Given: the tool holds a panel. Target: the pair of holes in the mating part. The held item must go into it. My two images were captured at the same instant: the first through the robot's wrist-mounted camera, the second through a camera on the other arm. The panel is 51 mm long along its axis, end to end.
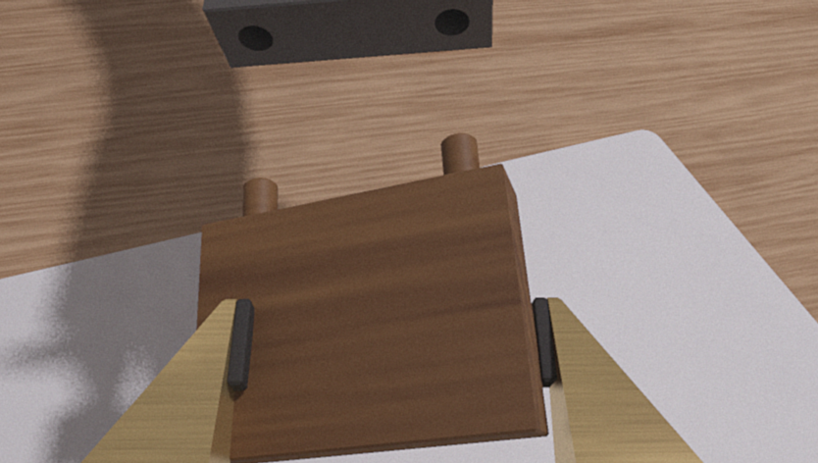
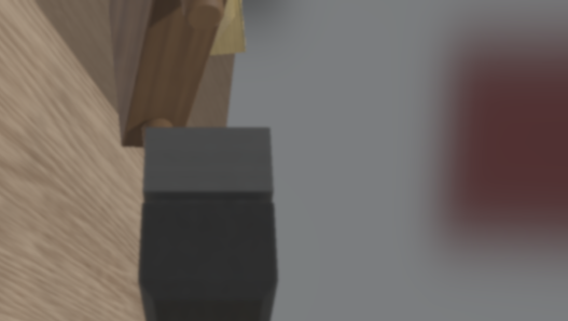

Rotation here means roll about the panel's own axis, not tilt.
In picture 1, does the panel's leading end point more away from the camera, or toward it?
Away
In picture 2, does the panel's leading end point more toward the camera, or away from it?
Toward
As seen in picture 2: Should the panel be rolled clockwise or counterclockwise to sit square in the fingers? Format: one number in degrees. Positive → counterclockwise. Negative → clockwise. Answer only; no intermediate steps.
20
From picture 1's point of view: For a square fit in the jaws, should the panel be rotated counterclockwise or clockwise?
Clockwise
